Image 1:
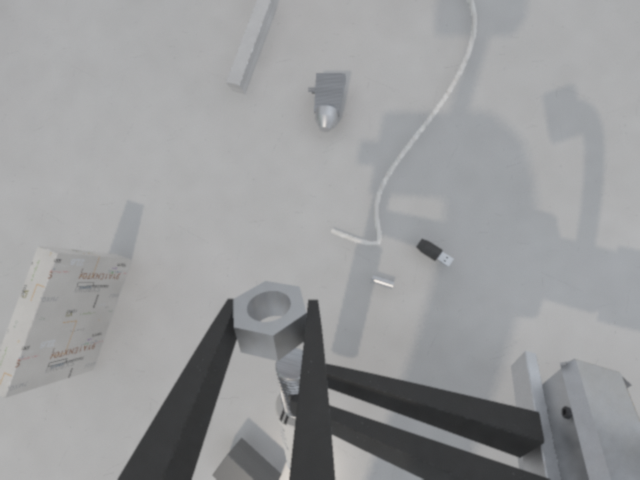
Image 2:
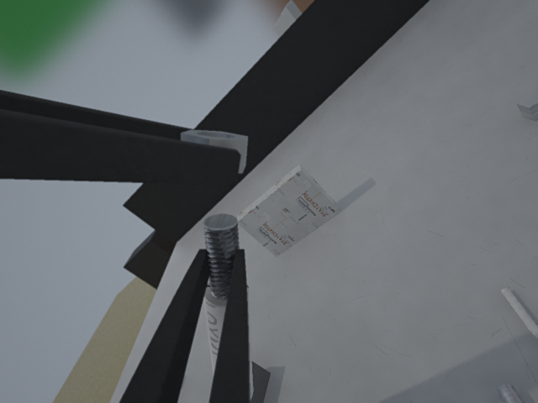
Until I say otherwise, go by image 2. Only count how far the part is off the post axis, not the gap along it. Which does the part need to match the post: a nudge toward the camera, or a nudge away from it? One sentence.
It needs a nudge toward the camera.
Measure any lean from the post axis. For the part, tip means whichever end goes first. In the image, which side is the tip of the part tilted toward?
Left
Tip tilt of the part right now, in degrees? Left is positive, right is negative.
+7°
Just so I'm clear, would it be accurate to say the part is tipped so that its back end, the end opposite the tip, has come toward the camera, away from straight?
No
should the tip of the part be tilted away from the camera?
yes
